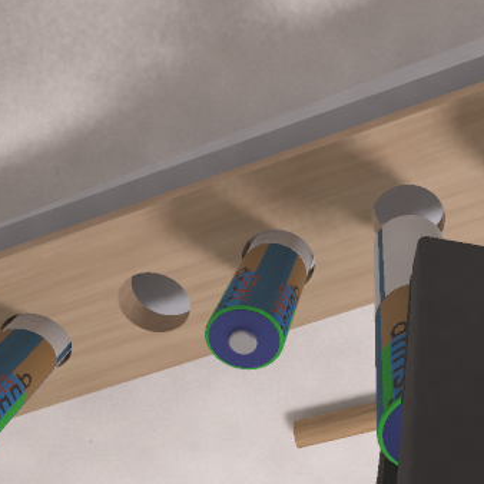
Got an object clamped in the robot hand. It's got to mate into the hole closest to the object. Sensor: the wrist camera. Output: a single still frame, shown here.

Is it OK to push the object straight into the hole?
No. Tilt the object's rear end 4° left, pivoting on its tip. Then slide it straight in.

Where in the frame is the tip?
[409, 245]

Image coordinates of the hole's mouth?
[408, 218]

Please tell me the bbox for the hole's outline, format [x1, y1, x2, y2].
[371, 184, 445, 251]

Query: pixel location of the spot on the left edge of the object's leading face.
[373, 246]

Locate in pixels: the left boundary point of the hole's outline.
[371, 217]

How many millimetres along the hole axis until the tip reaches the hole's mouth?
12.1 mm

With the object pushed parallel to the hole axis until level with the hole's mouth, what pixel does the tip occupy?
[409, 220]

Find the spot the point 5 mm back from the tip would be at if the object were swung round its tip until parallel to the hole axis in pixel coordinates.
[408, 257]

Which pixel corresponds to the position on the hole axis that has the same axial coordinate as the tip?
[407, 244]
